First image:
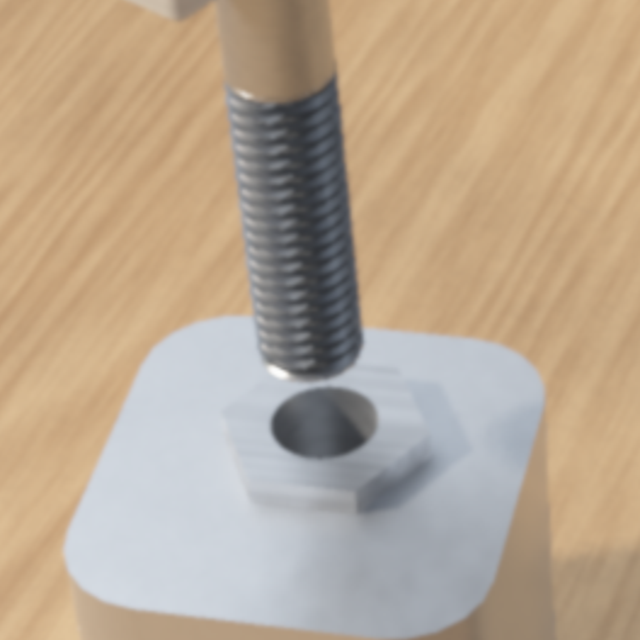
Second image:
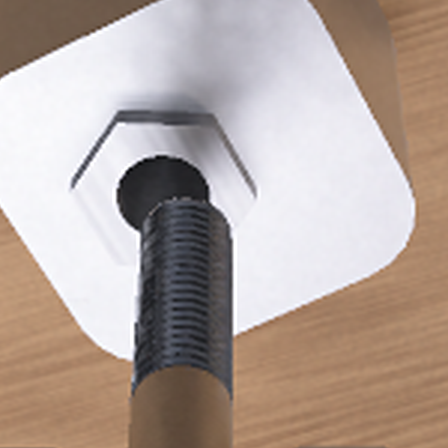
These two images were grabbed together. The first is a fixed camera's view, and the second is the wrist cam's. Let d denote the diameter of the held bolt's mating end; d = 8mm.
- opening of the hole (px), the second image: (163, 197)
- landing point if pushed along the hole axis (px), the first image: (321, 447)
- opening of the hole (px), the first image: (324, 422)
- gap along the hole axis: 10 mm
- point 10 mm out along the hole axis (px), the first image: (313, 321)
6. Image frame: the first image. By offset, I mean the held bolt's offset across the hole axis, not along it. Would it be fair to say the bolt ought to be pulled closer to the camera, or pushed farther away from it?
pushed
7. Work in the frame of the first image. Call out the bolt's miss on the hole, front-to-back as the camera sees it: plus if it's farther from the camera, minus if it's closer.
-3 mm
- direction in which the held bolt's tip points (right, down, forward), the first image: [0.07, 0.79, 0.61]
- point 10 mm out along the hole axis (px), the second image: (160, 256)
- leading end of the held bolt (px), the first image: (311, 350)
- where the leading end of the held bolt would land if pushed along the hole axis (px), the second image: (188, 180)
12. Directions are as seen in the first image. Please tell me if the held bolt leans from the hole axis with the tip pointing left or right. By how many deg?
0 deg
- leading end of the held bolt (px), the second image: (186, 236)
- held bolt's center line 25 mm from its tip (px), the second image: (181, 407)
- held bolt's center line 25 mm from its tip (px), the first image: (280, 70)
